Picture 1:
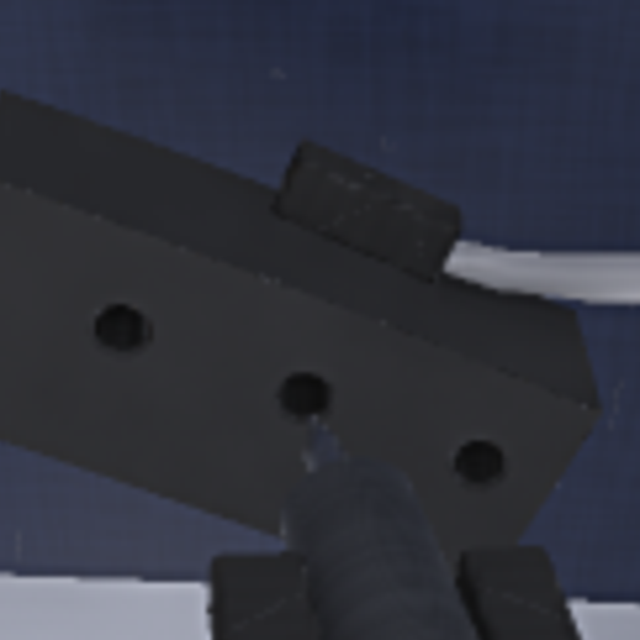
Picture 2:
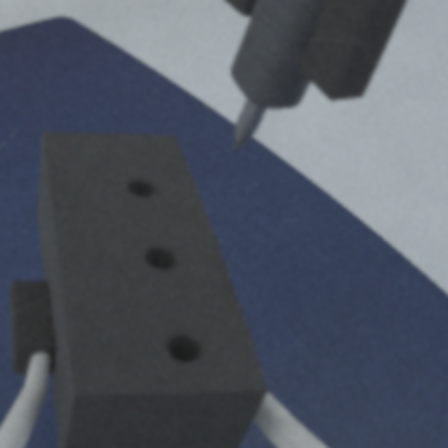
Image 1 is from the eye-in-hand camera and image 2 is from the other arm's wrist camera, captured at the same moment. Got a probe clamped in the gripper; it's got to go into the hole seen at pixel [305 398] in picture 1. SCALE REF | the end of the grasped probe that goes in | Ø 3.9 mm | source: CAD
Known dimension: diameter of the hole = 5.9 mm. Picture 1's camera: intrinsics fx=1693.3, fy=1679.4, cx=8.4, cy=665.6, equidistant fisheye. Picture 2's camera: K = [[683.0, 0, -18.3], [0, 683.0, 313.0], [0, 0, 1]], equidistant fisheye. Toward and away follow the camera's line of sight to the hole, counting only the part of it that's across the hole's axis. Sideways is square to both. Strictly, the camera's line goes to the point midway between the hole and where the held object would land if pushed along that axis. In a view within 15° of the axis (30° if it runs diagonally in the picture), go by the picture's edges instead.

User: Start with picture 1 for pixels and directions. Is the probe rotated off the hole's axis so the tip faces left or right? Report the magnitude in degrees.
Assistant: 12° left
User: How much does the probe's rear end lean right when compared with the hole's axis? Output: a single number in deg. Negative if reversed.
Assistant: 12
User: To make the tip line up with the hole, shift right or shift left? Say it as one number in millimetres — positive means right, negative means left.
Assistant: -1
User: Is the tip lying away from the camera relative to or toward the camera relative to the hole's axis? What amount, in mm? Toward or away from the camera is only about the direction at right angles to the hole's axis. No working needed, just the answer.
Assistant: 11 mm toward
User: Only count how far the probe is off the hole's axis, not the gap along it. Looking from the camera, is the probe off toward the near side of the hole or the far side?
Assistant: Near side
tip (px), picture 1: (311, 419)
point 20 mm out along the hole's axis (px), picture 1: (305, 504)
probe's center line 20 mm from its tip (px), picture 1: (359, 543)
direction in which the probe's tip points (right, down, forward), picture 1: [-0.07, -0.66, 0.75]
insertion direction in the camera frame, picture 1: [0.14, -0.67, 0.73]
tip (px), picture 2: (235, 150)
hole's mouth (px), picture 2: (161, 256)
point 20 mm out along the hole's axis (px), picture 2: (181, 168)
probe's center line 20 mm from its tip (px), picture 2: (276, 61)
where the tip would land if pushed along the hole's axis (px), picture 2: (209, 243)
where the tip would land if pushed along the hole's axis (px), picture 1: (309, 310)
